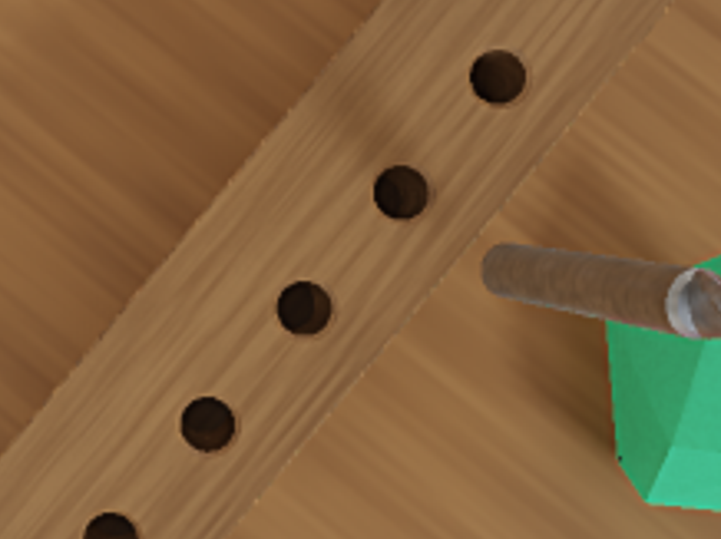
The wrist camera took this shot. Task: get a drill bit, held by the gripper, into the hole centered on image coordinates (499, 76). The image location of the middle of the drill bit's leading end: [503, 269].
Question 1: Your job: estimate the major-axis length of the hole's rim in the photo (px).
57 px
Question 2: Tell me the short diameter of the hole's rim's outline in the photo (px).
55 px
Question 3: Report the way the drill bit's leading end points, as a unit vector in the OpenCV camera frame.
[-0.17, -0.03, 0.99]
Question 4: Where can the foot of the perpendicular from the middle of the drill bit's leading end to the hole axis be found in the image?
[519, 64]
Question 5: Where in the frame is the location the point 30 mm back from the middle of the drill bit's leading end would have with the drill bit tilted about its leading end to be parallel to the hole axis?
[595, 270]
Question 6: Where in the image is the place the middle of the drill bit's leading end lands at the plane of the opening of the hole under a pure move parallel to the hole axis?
[484, 269]
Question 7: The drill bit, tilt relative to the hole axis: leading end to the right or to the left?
Left
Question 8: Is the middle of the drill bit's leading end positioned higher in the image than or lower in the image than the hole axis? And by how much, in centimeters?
Lower, 2.16 cm
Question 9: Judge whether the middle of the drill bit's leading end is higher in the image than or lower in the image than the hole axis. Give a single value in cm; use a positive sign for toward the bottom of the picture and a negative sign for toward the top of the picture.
+2.16
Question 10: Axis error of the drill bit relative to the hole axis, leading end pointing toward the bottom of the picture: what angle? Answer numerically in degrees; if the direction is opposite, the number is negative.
-4.7
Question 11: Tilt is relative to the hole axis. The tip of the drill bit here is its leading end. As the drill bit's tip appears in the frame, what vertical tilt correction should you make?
Tip tilted down
